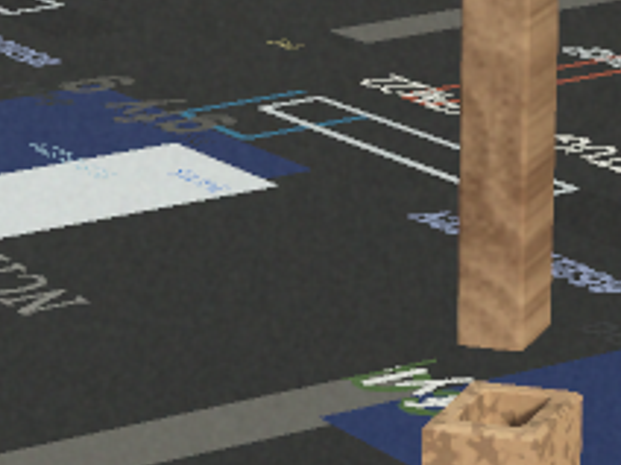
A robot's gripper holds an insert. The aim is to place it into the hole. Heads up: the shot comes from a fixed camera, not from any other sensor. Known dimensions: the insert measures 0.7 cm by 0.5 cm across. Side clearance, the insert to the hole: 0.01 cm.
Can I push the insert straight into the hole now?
Yes. It's lined up and straight, so push it straight in.
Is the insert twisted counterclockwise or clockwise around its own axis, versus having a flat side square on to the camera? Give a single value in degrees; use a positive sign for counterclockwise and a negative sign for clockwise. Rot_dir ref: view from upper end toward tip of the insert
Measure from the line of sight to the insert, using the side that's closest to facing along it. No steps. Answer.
-18.4
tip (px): [504, 333]
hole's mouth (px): [502, 407]
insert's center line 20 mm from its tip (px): [509, 66]
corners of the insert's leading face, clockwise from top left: [455, 344], [487, 316], [552, 323], [521, 351]
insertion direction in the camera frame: [0.06, 0.92, 0.40]
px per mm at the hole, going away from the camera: 4.5
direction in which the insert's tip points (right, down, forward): [0.06, 0.92, 0.40]
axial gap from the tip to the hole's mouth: 5.8 mm
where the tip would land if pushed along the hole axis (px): [502, 407]
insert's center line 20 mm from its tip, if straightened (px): [508, 66]
